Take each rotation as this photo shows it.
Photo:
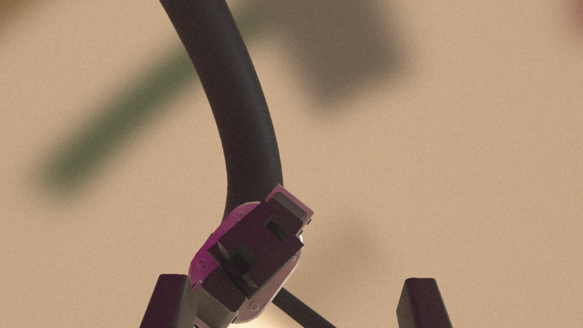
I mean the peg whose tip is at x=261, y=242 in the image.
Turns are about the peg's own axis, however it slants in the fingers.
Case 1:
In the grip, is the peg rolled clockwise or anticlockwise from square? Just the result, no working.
Clockwise

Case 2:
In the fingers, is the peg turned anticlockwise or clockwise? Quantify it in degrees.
10 degrees clockwise
